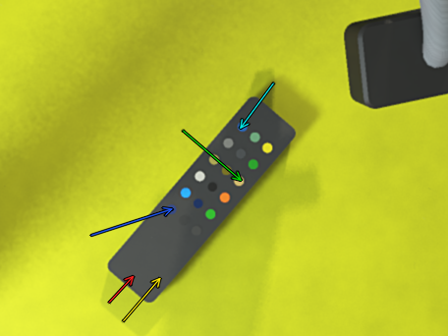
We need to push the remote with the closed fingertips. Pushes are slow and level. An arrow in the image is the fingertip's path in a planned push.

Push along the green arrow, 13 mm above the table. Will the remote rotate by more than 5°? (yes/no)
yes
